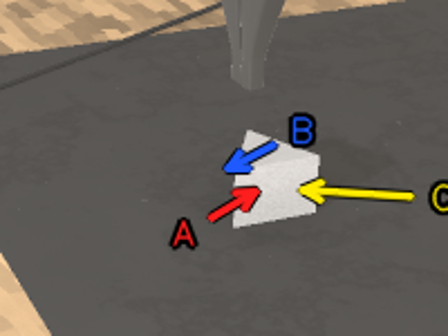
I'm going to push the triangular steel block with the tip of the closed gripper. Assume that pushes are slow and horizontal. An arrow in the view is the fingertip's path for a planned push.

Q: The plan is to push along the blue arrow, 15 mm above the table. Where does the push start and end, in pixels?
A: From [273, 145] to [228, 168]

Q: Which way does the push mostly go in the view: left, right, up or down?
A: left

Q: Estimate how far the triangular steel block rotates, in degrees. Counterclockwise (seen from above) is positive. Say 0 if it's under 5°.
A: 44
